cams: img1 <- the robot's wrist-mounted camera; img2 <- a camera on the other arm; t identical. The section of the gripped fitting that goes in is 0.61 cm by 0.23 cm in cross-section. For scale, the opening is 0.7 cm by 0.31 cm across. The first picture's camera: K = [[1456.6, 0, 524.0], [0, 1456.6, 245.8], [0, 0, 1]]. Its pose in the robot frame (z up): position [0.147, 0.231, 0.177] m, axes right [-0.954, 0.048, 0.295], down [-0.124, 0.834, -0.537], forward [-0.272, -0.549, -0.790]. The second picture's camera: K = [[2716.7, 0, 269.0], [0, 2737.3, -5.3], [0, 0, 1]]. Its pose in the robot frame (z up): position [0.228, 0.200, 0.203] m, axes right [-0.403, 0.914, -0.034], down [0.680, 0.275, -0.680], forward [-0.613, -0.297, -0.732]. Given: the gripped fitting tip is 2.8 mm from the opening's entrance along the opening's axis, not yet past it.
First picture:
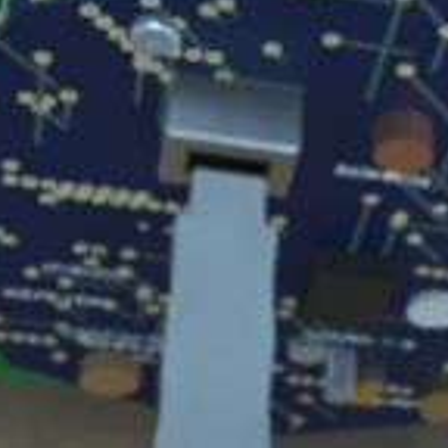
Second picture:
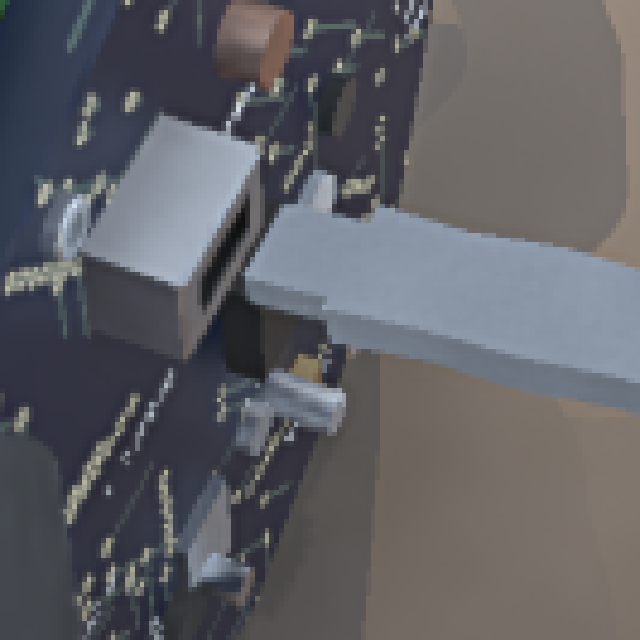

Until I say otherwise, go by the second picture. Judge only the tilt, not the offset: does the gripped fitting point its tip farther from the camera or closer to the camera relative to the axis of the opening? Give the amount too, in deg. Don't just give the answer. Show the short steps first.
If it were straight, the gripped fitting would be seen about 74° from end-on
It's seen about 67° from end-on
Its back end leans 74 - 67 = 7° closer to the camera, so its tip points farther from the camera
Answer: farther, 7°

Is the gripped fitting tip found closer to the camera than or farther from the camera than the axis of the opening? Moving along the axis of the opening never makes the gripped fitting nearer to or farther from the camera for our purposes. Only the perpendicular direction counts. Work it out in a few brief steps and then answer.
The second picture: tip at [266, 252], opening at [225, 254]
The first picture: tip at [228, 182], opening at [227, 167]
Let g be the gap along the axis, d the offset away from the second picture's camera, and s the offset downward in the second picture
s ≈ -0.9 mm
In the second picture it looks 2.3 mm out along the axis: 0.96 g + 0.28 d = 2.3
In the first picture it looks 0.1 mm across the axis (right is positive): 0.49 d - 0.87 s = 0.1
Solving: g = 2.8 mm, d = -1.4 mm
Answer: closer

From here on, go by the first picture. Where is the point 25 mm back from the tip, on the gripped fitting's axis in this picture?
[213, 418]

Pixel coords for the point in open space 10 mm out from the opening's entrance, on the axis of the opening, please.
[220, 261]

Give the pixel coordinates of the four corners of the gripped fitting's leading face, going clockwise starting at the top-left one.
[194, 168], [265, 178], [261, 196], [190, 185]

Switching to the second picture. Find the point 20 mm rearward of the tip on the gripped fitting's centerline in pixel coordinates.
[576, 326]

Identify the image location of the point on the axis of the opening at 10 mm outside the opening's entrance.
[376, 304]

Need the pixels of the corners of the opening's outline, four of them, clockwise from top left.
[247, 196], [249, 228], [203, 312], [200, 281]

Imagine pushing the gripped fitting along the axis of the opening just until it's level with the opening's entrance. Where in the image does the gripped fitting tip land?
[224, 238]

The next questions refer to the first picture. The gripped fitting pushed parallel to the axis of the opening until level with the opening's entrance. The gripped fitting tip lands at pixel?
[230, 156]

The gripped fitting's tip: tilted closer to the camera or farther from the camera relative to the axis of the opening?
farther

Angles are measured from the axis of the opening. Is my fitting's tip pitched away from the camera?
Yes.

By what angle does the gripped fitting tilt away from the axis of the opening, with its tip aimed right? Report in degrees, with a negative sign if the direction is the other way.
-1

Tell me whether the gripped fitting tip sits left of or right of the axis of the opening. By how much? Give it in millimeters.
right, 0.1 mm
